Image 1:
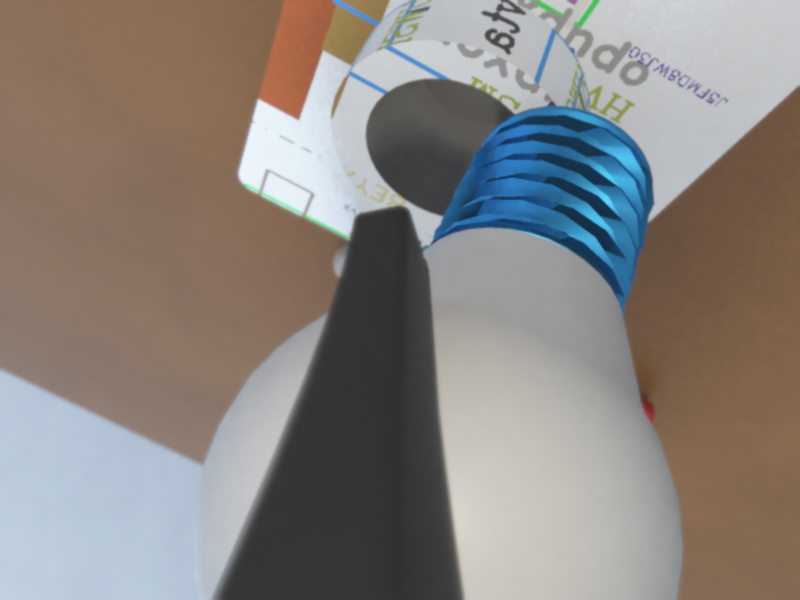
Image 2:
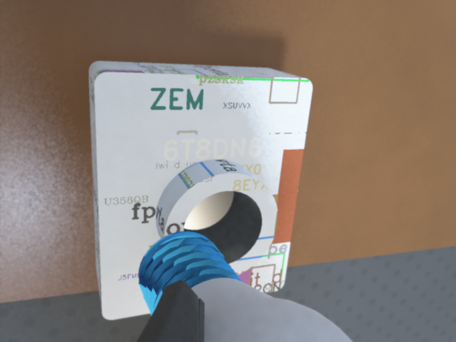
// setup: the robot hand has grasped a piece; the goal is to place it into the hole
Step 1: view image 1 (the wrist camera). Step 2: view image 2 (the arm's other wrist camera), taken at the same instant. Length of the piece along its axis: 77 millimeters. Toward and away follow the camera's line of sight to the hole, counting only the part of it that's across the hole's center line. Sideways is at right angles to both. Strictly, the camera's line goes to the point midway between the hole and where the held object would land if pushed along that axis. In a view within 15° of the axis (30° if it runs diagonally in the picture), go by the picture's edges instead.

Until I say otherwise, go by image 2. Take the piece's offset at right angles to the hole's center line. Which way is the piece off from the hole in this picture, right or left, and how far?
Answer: Left, 18.0 mm

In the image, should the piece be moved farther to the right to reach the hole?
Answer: Yes

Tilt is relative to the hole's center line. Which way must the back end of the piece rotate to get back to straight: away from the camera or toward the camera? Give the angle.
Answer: Toward the camera, 3°

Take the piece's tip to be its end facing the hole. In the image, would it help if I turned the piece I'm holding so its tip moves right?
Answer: Yes

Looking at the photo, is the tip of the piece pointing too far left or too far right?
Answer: It's pointing too far left.
